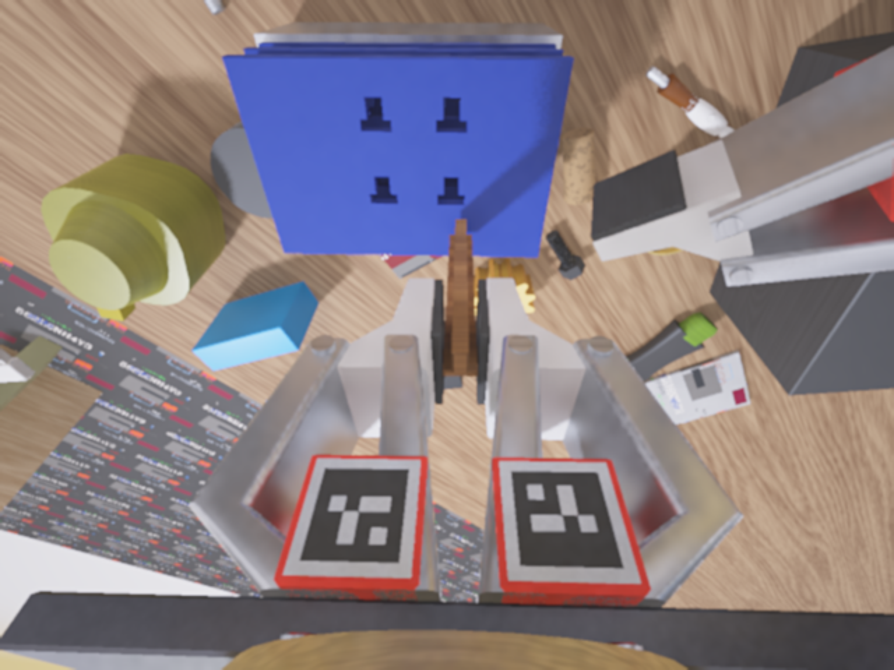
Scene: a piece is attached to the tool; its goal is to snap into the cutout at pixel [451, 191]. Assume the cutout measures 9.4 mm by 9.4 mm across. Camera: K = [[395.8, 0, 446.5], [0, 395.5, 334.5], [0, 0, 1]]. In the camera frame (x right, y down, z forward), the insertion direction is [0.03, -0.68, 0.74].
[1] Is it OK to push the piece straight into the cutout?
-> No. Shift the piece 3.6 mm left and 12.7 mm closer to the camera. Then push it straight in.
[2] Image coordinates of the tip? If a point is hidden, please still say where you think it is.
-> (460, 229)
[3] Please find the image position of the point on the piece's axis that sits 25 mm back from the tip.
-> (460, 267)
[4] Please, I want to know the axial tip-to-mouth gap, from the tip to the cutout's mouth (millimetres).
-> 2.2
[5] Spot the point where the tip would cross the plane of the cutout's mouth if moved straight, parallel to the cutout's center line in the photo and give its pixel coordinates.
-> (460, 226)
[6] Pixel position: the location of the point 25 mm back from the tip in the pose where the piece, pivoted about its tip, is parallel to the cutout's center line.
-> (460, 267)
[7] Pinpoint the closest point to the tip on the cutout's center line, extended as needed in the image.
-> (451, 194)
